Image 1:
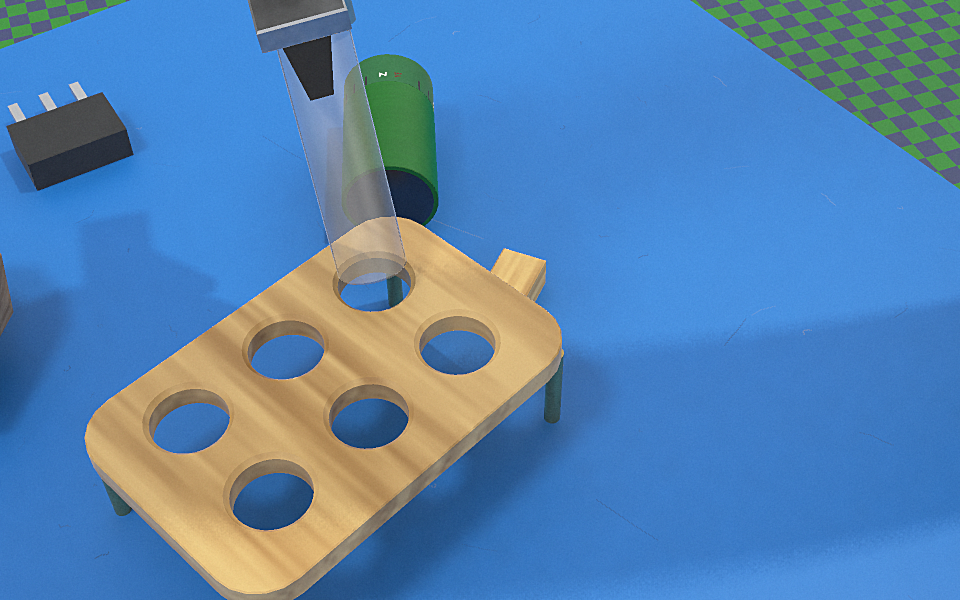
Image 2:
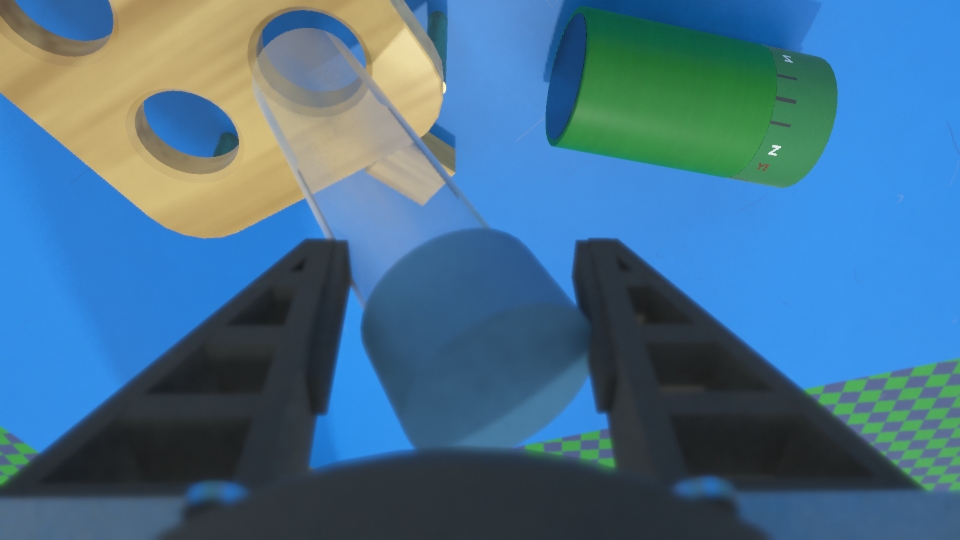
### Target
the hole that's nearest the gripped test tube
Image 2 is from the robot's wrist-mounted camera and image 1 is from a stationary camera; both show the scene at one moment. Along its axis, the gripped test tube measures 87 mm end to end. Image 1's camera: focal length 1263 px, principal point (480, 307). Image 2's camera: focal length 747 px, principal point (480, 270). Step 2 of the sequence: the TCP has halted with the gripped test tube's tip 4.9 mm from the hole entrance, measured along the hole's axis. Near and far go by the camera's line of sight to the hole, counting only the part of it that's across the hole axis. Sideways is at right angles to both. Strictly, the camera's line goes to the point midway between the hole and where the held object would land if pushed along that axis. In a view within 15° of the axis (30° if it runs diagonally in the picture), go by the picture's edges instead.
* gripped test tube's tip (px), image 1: (373, 270)
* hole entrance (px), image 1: (374, 281)
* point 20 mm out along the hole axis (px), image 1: (368, 233)
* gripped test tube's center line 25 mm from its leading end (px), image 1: (352, 192)
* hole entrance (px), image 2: (310, 65)
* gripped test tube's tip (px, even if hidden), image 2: (304, 78)
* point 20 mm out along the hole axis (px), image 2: (294, 121)
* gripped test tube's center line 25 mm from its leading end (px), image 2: (342, 137)
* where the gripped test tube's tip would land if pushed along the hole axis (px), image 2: (308, 65)
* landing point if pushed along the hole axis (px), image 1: (374, 282)
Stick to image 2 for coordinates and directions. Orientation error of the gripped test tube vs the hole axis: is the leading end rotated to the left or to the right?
left
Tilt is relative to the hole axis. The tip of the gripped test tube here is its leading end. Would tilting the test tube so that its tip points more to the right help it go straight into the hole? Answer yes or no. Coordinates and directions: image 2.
yes
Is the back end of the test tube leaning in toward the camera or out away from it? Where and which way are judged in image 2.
toward
